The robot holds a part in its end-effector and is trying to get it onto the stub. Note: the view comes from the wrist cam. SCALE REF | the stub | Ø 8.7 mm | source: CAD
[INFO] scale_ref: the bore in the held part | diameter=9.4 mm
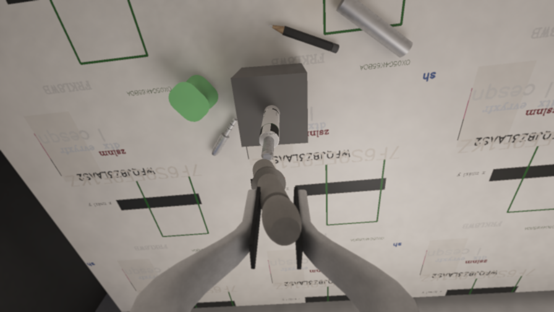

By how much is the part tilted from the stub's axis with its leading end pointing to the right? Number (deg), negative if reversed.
-6
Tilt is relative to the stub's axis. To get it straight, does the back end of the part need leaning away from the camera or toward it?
Away from the camera
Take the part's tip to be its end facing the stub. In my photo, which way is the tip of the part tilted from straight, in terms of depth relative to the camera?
Away from the camera
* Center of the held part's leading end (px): x=263, y=169
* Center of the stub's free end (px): x=267, y=156
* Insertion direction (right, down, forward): [0.01, -0.48, 0.88]
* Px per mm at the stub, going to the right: 1.4
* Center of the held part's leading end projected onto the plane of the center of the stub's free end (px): x=265, y=155
